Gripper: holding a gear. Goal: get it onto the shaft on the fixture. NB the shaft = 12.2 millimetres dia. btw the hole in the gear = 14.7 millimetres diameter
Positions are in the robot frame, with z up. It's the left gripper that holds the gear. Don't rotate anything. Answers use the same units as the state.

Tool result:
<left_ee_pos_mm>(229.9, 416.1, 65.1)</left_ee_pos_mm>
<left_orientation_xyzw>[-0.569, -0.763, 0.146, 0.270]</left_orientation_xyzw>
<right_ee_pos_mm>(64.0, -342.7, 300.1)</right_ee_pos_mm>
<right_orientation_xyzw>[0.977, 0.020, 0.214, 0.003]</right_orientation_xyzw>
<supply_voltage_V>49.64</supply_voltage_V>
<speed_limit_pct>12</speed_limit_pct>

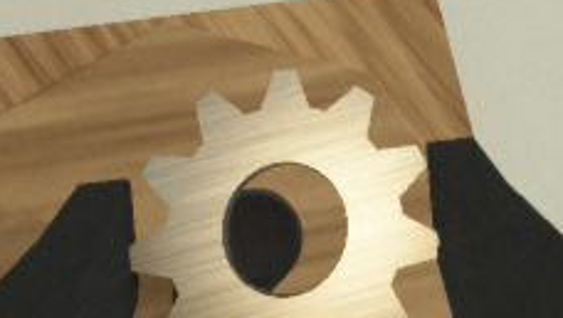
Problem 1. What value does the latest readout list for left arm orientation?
[-0.569, -0.763, 0.146, 0.270]

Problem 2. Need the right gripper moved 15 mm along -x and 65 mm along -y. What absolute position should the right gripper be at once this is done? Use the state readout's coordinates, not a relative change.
(49.0, -407.7, 300.1)
